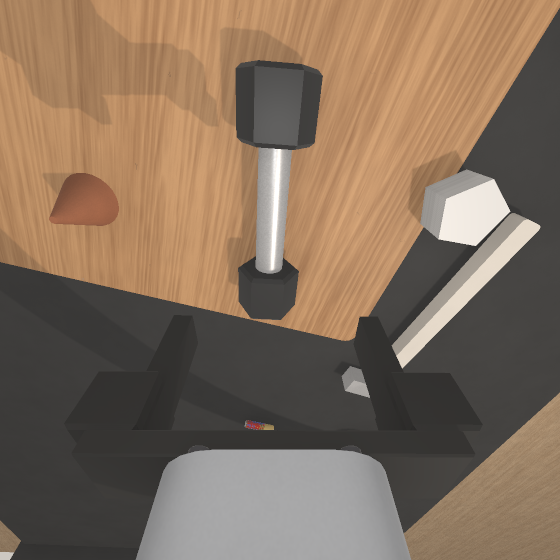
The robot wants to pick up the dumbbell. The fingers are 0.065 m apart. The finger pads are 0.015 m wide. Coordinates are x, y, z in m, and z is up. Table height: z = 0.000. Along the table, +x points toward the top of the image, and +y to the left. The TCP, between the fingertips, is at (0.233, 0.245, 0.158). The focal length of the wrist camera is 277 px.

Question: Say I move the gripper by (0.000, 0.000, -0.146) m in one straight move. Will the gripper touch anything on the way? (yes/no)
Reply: no

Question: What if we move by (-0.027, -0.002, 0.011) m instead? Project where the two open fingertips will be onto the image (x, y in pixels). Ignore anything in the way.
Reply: (204, 393) and (357, 394)

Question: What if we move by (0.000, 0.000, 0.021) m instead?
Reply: (180, 372) and (370, 373)
